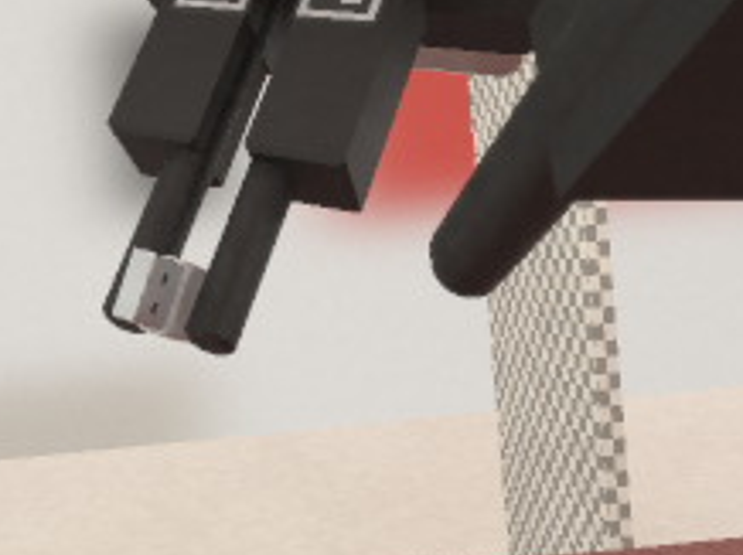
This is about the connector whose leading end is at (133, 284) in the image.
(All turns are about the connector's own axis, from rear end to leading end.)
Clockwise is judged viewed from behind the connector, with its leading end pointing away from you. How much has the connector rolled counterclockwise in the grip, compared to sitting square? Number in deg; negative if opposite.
5
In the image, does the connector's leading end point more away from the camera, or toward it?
Toward
